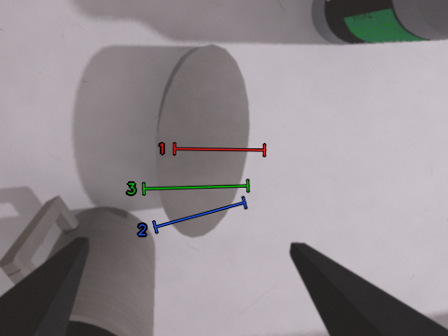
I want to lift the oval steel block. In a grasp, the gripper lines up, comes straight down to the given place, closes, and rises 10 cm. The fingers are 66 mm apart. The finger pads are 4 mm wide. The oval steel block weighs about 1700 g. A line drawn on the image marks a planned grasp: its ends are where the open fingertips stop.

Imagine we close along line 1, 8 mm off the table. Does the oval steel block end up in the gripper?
No.
